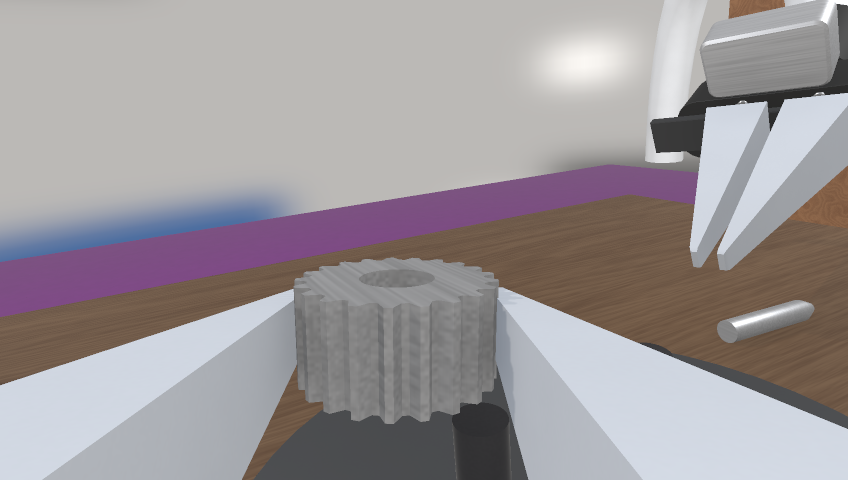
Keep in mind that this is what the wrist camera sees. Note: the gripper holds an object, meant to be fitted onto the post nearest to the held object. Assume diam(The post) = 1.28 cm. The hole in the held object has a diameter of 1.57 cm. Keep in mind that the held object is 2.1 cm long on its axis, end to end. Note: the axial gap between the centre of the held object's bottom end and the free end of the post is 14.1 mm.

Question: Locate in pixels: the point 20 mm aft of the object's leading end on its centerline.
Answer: [397, 282]
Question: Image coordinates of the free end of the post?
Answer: [480, 418]
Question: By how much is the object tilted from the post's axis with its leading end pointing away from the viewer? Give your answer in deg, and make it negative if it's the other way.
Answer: -5
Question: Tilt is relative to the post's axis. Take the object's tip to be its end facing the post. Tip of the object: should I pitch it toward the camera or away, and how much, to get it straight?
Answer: Away, 5°
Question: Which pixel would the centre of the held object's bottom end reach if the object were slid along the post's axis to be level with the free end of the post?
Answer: [403, 429]
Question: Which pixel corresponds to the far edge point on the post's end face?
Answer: [477, 402]
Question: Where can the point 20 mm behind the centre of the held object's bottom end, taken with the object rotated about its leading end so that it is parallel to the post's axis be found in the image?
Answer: [388, 285]
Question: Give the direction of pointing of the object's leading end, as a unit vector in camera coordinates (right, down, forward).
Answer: [0.00, 0.99, 0.17]
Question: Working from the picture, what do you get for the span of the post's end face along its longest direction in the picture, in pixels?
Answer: 57 px
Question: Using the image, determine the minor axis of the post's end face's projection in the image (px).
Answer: 34 px
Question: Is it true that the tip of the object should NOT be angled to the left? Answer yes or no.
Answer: yes
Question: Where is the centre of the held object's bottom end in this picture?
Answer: [397, 372]
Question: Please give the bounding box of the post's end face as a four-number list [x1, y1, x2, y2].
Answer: [452, 402, 509, 436]
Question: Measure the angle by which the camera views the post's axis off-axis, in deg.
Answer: 55°
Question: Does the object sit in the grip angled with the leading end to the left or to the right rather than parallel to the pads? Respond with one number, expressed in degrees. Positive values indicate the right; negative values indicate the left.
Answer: 0
